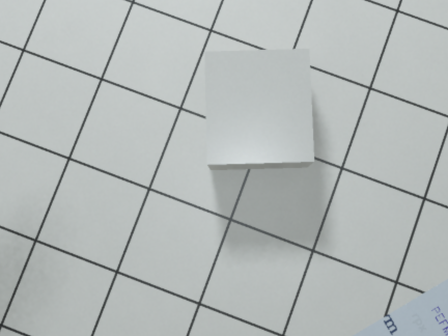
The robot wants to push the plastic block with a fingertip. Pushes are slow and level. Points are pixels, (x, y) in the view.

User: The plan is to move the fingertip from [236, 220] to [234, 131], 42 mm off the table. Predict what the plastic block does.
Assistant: It slides, and turns clockwise by about 25° (seen from above).
